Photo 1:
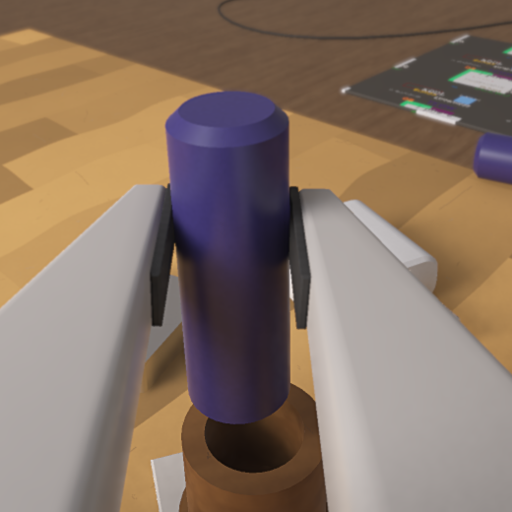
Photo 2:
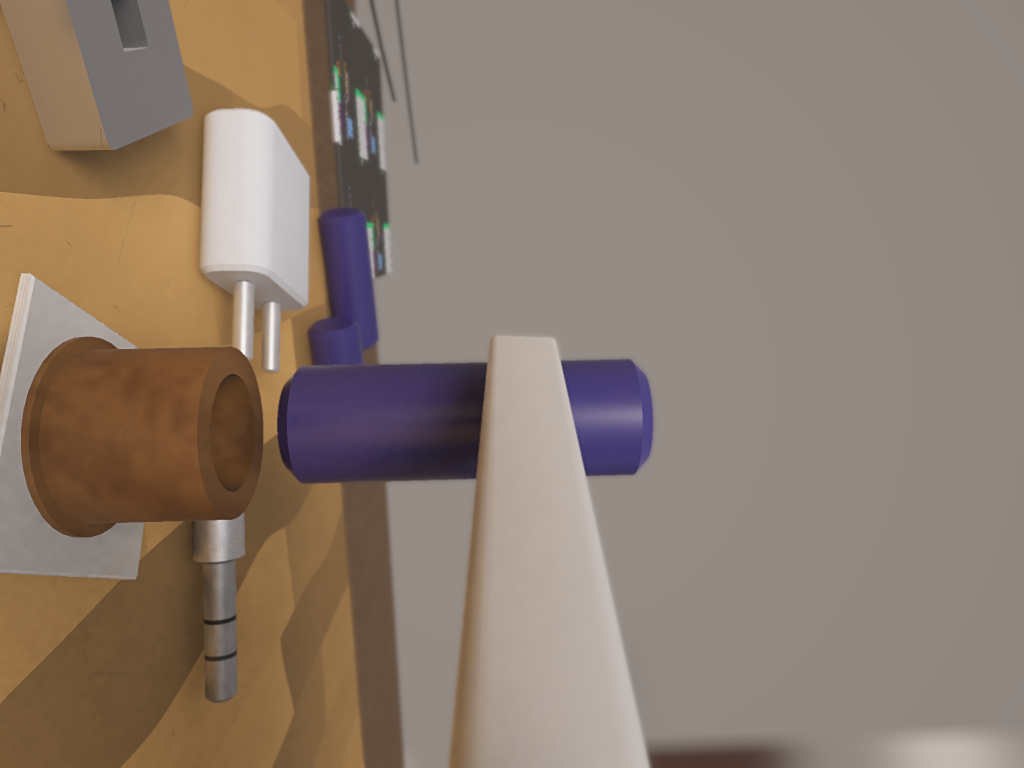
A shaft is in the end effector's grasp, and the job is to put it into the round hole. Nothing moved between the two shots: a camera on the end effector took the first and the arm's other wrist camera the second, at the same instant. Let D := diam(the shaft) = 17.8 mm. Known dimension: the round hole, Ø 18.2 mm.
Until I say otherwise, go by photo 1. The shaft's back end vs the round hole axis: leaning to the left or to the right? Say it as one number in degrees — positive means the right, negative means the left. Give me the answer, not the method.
0
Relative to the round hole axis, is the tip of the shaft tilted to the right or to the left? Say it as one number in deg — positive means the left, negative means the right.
0
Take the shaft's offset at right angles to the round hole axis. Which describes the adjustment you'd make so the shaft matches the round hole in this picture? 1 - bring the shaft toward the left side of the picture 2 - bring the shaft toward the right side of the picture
2
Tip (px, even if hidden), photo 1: x=239, y=391
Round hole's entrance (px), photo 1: x=254, y=429
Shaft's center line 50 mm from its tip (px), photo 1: x=227, y=130
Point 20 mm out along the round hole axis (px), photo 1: x=251, y=342
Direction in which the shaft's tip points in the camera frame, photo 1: [0.03, 0.91, 0.41]
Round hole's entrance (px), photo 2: x=234, y=432
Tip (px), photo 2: x=291, y=425
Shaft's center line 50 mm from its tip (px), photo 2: x=619, y=416
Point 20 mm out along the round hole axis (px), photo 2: x=364, y=429
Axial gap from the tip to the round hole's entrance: 9 mm
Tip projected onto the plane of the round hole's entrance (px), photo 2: x=228, y=426
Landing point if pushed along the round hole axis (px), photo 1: x=241, y=430
